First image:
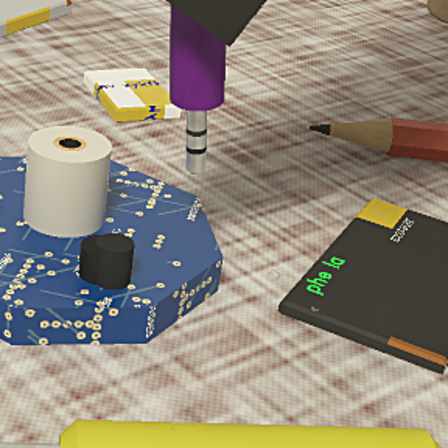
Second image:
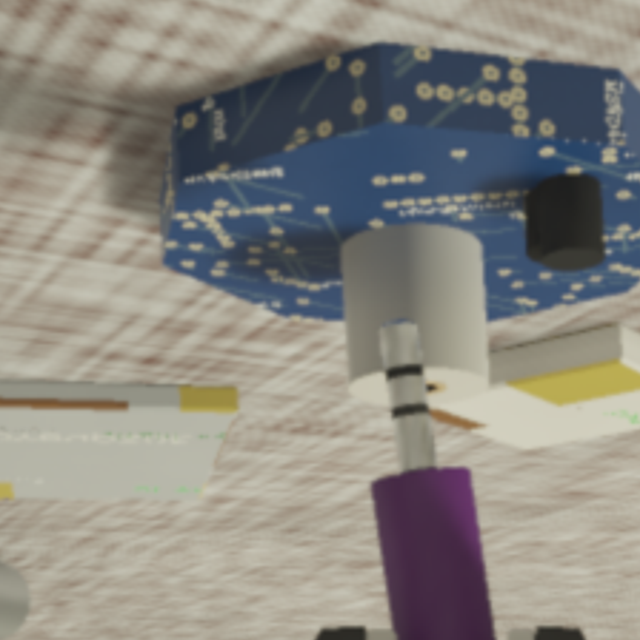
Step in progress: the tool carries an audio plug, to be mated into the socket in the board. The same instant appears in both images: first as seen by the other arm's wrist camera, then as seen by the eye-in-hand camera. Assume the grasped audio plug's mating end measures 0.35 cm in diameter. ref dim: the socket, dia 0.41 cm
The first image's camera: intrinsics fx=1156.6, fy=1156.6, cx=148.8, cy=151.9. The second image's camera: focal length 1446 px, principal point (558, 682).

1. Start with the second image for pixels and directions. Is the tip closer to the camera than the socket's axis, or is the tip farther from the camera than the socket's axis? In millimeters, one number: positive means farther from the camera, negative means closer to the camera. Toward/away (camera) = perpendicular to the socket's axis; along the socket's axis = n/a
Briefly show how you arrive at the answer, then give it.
The second image: tip at (396, 322), socket at (419, 388)
The first image: tip at (195, 170), socket at (70, 143)
Let g be the gap along the axis, d the offset away from the second image's camera, and s the offset to the right in the second image
s ≈ -1.8 mm
In the second image it looks -5.8 mm out along the axis: 0.96 g + 0.26 d = -5.8
In the first image it looks 22.1 mm across the axis (right is positive): -0.92 d - 0.39 s = 22.1
Solving: g = 0.3 mm, d = -23.3 mm
Answer: -23.3

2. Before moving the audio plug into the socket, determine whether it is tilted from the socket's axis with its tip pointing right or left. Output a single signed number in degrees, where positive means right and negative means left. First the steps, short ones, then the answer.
Tip at (396, 322)
20 mm back along its center line: (430, 541)
If it were straight, that would be at (408, 541)
The difference has a component of 21.7 px right
At about 11.19 px/mm, that's 21.7 / 11.19 = 1.9 mm
Its rear end leans asin(1.9 / 20) = 5° that way, so its tip points left
Answer: -5

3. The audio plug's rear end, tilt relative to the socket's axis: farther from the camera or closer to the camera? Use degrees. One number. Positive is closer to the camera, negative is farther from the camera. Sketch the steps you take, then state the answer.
If it were straight, the audio plug would be seen about 72° from end-on
It's seen about 77° from end-on
Its rear end leans 77 - 72 = 5° farther from the camera, so its tip points closer to the camera
Answer: -5

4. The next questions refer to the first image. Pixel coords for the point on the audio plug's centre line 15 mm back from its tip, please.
(197, 93)

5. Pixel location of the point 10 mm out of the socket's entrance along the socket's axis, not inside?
(74, 92)

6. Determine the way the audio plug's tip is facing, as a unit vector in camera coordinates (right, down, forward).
[0.01, 0.87, 0.49]

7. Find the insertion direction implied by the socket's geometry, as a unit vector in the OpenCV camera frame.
[-0.10, 0.89, 0.44]

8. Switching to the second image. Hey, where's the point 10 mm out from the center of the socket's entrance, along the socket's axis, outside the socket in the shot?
(424, 480)

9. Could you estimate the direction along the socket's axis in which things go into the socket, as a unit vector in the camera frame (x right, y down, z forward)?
[-0.06, -1.00, 0.06]

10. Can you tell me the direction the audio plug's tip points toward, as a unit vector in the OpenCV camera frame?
[-0.15, -0.99, -0.03]

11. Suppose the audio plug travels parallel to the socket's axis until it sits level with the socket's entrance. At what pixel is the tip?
(396, 319)

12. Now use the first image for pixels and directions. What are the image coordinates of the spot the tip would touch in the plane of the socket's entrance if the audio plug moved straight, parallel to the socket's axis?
(195, 172)
